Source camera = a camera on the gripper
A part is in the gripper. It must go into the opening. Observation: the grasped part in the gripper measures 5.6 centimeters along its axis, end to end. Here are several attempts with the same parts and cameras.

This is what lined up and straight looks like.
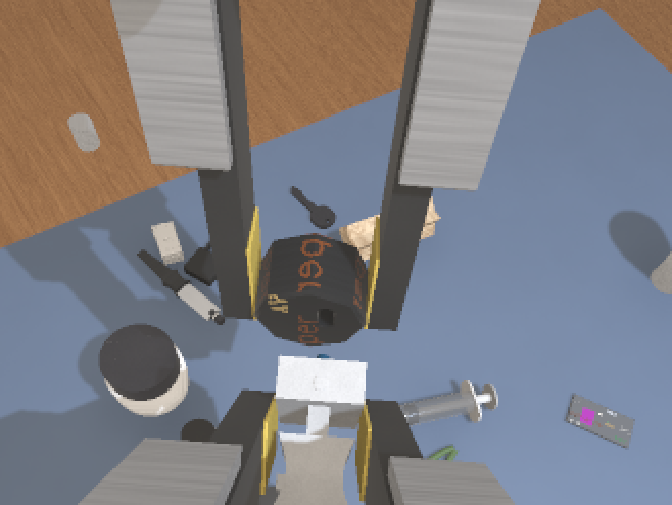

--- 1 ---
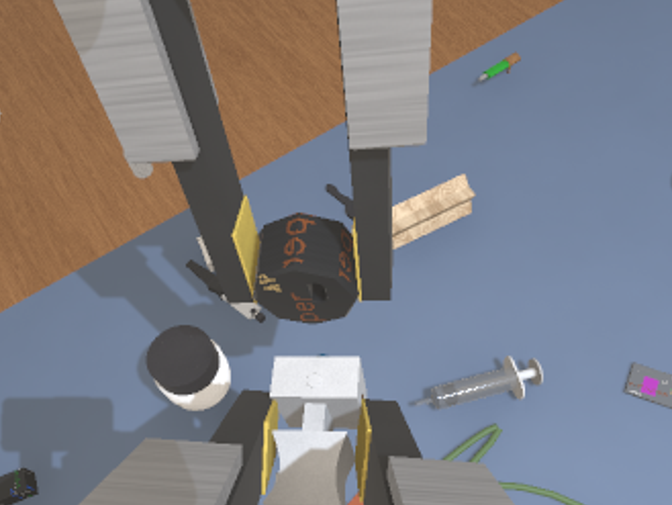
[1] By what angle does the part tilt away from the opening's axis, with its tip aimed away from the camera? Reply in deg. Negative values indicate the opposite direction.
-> 3

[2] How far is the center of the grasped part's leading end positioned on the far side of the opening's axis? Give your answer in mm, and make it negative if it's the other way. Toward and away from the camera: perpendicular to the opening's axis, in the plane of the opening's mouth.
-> -3

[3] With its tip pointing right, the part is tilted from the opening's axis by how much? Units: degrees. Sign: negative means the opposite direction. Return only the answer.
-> 1

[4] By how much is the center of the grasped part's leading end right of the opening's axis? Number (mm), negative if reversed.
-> 5

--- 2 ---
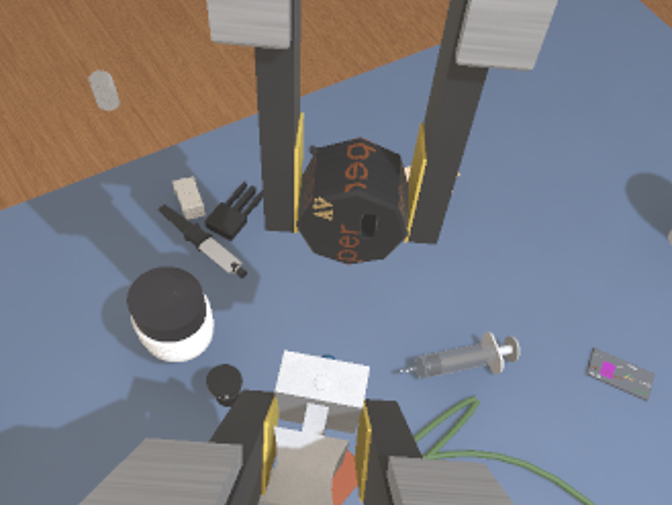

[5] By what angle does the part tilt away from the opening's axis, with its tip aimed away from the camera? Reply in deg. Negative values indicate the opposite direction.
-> 1

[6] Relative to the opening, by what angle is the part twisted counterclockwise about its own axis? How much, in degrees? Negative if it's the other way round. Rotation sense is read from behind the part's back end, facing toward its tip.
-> 0

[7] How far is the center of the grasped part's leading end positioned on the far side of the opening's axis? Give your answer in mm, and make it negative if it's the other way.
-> 9

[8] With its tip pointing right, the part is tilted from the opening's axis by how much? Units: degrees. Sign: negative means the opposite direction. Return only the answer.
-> 7

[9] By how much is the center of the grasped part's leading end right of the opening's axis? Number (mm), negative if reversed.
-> -12

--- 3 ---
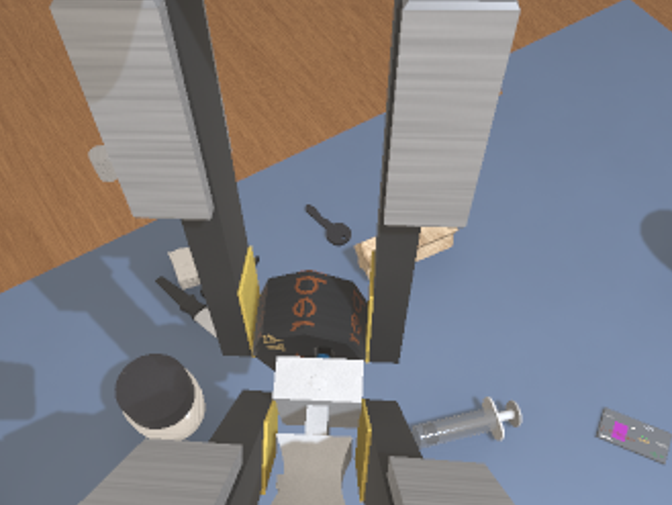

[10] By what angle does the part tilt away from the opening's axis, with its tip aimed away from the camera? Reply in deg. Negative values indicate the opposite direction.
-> 0

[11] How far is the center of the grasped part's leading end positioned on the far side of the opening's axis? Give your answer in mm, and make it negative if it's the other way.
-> 0

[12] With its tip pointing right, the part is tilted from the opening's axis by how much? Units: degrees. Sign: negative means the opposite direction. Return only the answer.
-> 0

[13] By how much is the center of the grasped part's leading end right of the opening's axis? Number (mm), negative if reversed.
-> 0

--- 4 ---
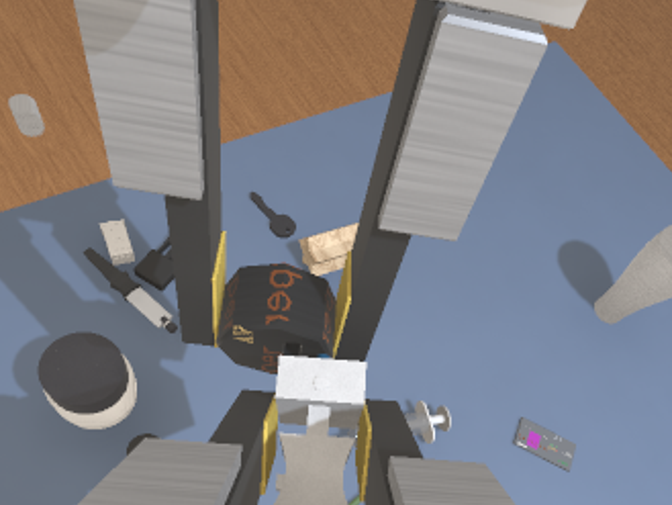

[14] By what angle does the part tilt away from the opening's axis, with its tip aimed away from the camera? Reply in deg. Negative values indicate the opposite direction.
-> 0

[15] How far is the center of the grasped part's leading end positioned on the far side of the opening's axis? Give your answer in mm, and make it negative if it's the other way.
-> 2

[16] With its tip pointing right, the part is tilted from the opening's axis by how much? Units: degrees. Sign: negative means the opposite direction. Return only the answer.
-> 0

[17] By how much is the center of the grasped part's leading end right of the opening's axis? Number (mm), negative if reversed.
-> 11

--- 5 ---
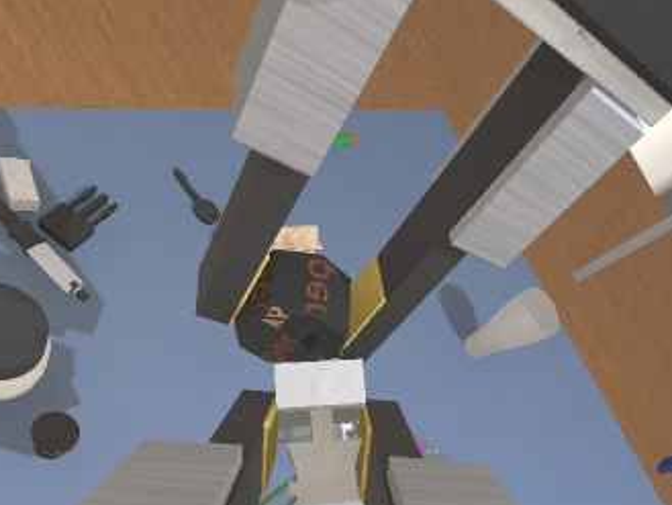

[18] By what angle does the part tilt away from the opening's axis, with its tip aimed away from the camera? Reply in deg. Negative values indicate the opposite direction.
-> -7

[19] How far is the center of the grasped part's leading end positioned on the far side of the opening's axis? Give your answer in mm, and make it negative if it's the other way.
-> 1

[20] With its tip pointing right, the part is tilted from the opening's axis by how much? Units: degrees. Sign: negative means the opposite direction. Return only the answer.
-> -7

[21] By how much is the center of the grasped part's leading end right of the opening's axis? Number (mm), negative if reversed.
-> 2

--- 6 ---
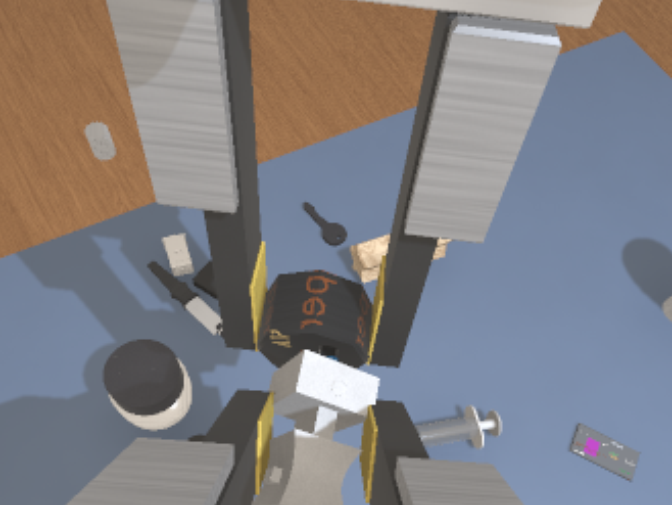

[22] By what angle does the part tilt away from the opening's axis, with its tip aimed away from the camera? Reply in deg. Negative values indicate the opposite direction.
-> 0

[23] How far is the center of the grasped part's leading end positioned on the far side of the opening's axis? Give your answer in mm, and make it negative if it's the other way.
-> -3

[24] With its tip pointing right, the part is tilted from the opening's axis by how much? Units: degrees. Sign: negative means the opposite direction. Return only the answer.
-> 4

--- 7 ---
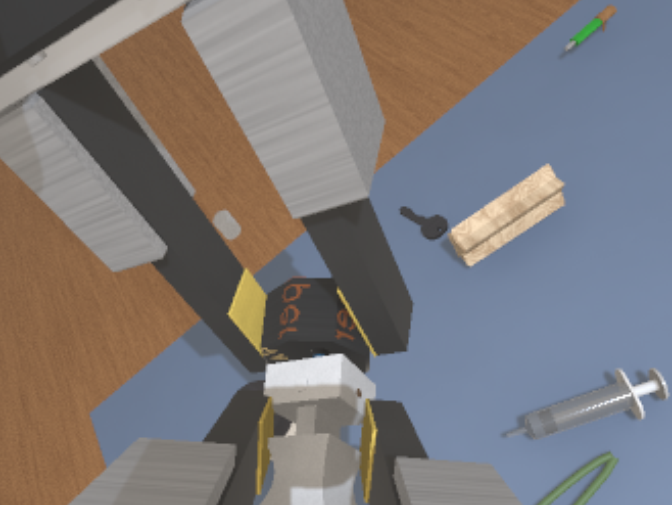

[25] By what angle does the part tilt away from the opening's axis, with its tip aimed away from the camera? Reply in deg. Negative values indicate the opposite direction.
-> 0

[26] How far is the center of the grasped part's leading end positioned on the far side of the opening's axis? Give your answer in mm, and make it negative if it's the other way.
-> -1

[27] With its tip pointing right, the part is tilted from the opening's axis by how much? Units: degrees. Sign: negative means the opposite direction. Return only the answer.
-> 0

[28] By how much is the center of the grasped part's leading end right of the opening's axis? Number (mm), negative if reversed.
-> 0
